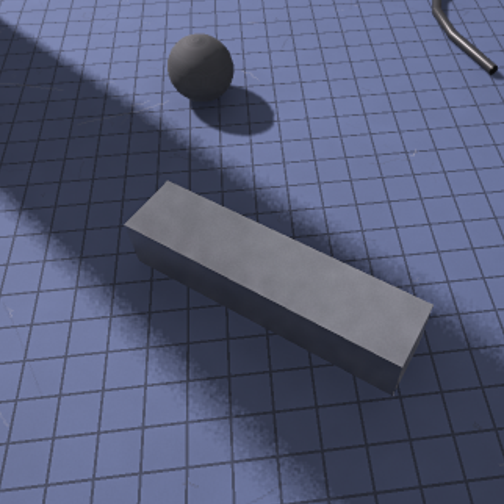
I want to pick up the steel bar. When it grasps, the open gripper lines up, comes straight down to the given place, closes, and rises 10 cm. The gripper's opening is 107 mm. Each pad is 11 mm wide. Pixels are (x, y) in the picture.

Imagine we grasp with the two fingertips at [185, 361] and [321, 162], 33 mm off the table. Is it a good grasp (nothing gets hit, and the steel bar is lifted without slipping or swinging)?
No.
